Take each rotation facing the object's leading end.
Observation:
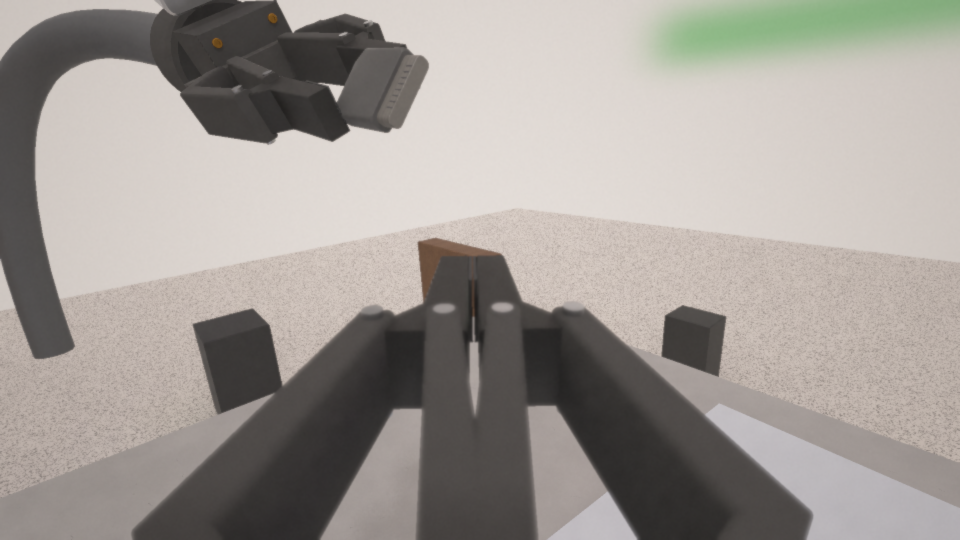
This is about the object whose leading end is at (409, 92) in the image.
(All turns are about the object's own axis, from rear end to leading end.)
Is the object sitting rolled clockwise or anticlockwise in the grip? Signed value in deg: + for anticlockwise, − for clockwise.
31
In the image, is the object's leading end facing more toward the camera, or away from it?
toward
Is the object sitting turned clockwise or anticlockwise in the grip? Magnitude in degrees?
anticlockwise, 31°
